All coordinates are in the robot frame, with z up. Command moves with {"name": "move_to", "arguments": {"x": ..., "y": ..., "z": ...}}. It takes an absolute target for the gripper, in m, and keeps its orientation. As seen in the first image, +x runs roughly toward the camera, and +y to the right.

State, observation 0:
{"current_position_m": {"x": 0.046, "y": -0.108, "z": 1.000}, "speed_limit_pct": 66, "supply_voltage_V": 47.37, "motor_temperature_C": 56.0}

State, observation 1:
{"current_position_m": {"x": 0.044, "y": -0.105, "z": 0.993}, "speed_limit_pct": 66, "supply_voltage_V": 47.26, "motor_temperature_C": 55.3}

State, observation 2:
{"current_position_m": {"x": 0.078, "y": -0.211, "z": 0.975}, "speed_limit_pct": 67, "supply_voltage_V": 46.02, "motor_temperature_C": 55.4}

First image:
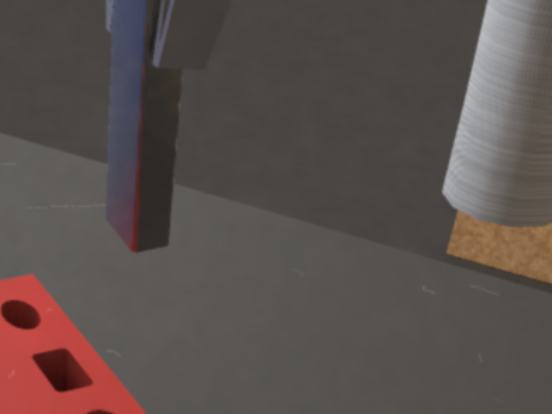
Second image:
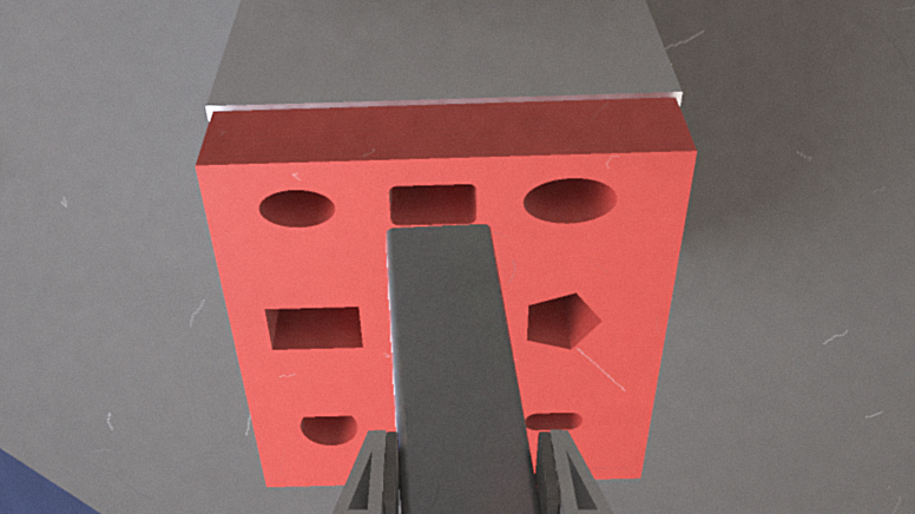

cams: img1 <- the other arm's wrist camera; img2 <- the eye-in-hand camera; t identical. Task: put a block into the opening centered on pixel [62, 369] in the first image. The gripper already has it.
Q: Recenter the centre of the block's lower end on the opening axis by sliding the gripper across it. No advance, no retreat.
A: {"name": "move_to", "arguments": {"x": 0.087, "y": -0.229, "z": 0.975}}

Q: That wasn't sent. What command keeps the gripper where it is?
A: {"name": "move_to", "arguments": {"x": 0.078, "y": -0.211, "z": 0.975}}
